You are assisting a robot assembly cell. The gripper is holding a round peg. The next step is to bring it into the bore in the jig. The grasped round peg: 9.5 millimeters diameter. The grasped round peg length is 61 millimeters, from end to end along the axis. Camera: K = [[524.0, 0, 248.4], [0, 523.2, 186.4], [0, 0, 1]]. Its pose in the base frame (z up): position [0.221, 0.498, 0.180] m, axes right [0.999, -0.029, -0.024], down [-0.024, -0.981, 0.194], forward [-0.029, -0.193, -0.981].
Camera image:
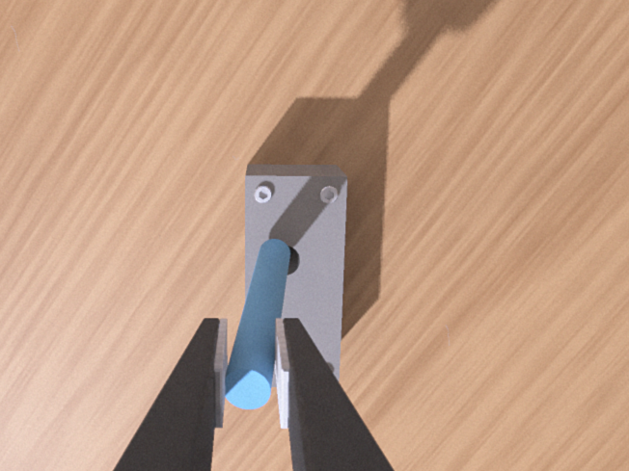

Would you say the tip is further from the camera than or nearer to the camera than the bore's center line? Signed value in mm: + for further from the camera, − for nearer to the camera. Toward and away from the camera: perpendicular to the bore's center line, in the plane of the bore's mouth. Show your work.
Tip at (274, 253), bore at (283, 260)
Gap along the axis ≈ 4.6 mm
Pushed straight in, it lands at (274, 248)
Its miss has a component of 12.9 px nearer to the camera
Scale that way ≈ 3.05 px/mm
Offset = 12.9 / 3.05 = 4.2 mm
Final answer: -4.2
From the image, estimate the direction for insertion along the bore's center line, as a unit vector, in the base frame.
[0.00, 0.00, -1.00]
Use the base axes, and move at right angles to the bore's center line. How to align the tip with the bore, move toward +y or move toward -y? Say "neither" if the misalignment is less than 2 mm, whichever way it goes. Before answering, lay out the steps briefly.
Move to the right ≈ 2.6 mm, along [1.00, 0.08, 0.00]
Move further from the camera ≈ 4.2 mm, along [0.08, -1.00, 0.00]
y: 2.6 × 0.08 + 4.2 × -1.0 = -4.0 mm
Final answer: -y
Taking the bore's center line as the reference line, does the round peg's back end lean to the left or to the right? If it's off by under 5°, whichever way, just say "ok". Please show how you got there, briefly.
Tip at (274, 253)
50 mm back along its center line: (253, 354)
If it were straight, that would be at (280, 328)
The difference has a component of 29.3 px to the left
At about 4.7 px/mm, that's 29.3 / 4.7 = 6.2 mm
Its back end leans asin(6.2 / 50) = 7° that way, so its tip points to the right
Final answer: Left
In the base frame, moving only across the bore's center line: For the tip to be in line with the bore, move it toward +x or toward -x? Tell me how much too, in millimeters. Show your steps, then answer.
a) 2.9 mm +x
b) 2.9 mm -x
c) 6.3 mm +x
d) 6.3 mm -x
Move to the right ≈ 2.6 mm, along [1.00, 0.08, 0.00]
Move further from the camera ≈ 4.2 mm, along [0.08, -1.00, 0.00]
x: 2.6 × 1.0 + 4.2 × 0.08 = 2.9 mm
Final answer: a
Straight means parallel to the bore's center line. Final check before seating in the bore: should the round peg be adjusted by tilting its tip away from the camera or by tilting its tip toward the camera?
It should be adjusted by tilting its tip 7° away from the camera.
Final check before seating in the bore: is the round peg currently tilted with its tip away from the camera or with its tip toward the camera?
It is tilted with its tip 7° toward the camera.
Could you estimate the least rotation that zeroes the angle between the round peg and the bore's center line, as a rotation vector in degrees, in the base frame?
[-7, 7, 0]
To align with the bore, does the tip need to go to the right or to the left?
Right
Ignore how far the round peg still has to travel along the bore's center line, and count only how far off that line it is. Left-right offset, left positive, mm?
2.6 mm
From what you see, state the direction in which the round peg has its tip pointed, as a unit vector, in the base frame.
[0.12, 0.12, -0.99]
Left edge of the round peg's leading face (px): (259, 253)
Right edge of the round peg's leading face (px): (290, 252)
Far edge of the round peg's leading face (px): (276, 267)
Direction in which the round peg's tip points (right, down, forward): [0.14, -0.31, 0.94]
